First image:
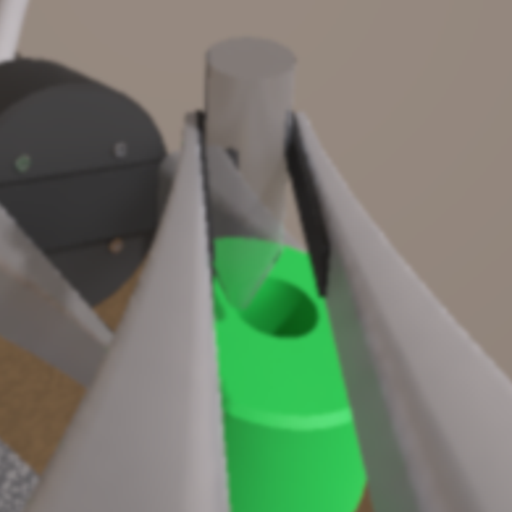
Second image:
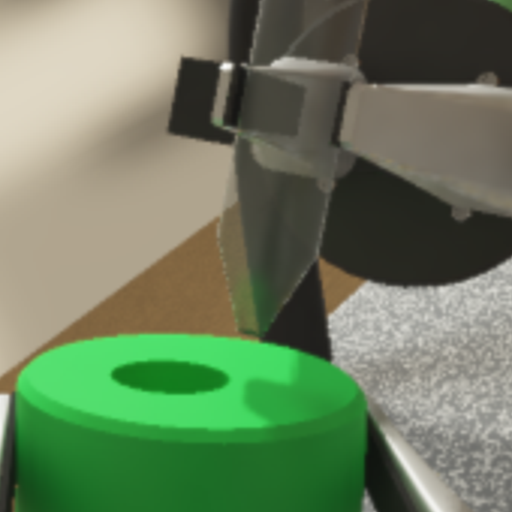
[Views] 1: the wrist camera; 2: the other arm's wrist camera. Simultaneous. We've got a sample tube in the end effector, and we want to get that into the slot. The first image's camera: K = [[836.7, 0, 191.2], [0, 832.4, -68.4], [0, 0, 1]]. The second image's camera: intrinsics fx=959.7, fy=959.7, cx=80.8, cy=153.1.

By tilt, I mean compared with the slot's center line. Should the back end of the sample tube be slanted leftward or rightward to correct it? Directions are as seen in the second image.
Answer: It should be slanted leftward.
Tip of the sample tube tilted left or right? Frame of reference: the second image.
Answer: Left
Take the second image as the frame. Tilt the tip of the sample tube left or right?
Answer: Right
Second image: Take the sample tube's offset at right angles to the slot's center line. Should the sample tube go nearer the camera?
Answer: Yes
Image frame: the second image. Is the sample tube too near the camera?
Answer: No
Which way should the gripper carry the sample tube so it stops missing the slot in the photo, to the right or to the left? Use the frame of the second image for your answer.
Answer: It should carry it to the left.
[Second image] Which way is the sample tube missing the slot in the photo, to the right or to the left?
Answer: It's missing it to the right.
